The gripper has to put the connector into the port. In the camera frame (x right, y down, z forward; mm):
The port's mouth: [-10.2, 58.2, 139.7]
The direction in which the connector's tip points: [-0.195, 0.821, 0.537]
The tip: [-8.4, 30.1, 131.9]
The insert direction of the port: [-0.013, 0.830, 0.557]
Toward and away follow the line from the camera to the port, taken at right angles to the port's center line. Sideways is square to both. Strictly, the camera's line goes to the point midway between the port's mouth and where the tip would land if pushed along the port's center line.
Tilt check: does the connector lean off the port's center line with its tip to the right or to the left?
left

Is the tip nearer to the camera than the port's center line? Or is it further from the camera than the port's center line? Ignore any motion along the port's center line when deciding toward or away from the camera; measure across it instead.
further

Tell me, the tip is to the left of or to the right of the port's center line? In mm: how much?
2 mm right
